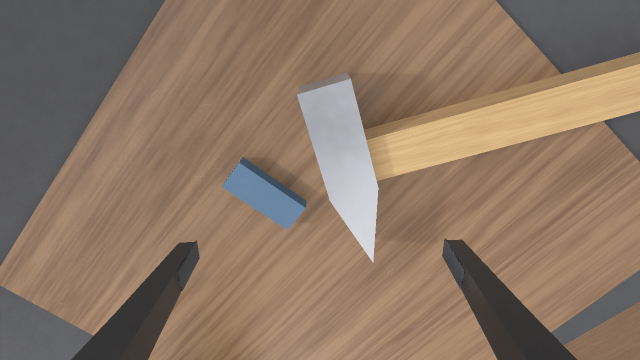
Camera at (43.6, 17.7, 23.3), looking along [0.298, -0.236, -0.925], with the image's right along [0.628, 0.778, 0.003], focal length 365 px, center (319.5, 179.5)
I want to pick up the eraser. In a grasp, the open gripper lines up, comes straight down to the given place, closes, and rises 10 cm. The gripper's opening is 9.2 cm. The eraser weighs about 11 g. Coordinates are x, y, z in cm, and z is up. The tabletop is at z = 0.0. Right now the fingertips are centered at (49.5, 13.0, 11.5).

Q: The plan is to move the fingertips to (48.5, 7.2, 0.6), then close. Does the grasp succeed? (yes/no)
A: yes

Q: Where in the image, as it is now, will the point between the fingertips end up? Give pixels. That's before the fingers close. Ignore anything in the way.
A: (244, 194)

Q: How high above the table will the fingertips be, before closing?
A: 0.6 cm
